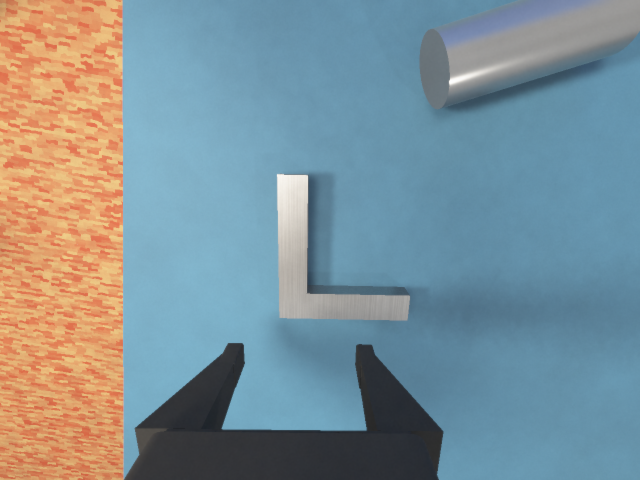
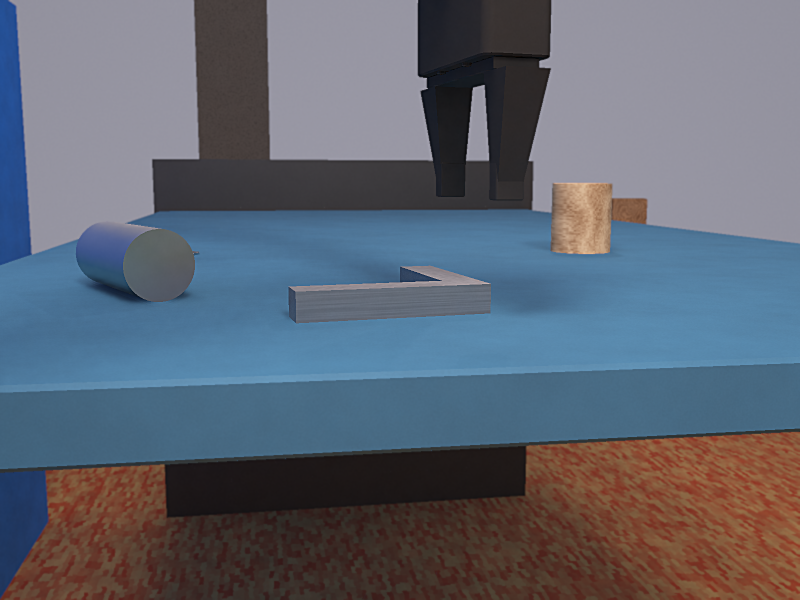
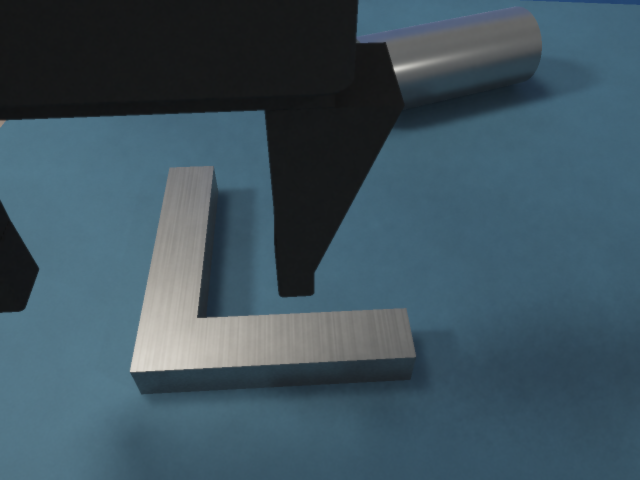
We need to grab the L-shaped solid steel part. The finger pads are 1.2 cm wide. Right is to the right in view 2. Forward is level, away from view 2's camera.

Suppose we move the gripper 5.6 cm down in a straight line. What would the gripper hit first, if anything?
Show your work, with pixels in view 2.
Path of the gripper's tip: (476, 198) to (474, 305)
Height above the table: 5.7 cm to 0.2 cm
After 4.3 cm, a finger hits the L-shaped solid steel part at (436, 272).
Answer: The L-shaped solid steel part
